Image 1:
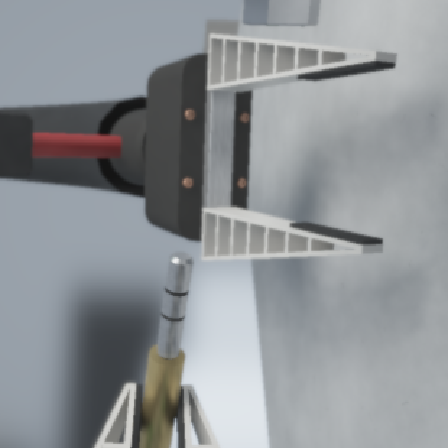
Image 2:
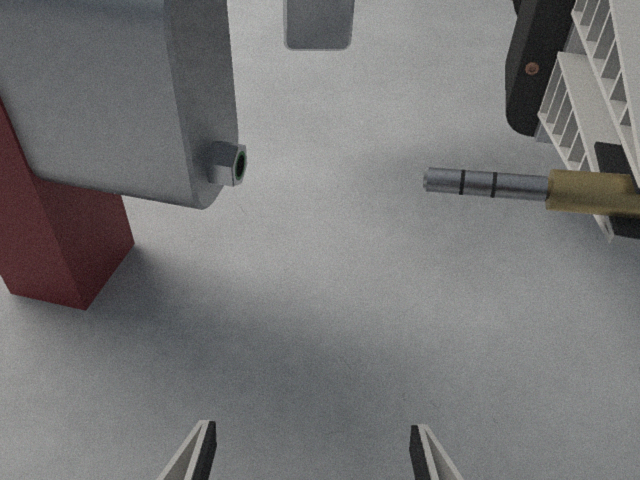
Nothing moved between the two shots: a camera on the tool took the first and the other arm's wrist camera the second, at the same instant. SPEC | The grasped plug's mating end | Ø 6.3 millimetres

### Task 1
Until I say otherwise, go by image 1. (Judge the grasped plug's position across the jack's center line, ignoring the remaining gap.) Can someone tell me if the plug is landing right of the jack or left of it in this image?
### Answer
It's landing left of it.

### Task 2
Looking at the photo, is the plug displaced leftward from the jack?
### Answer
Yes

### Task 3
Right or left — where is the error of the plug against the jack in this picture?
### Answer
Left

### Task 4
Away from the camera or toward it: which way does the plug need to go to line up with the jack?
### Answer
toward

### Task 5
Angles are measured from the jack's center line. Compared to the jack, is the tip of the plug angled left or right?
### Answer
Right.

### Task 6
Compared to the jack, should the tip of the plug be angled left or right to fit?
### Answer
Left.
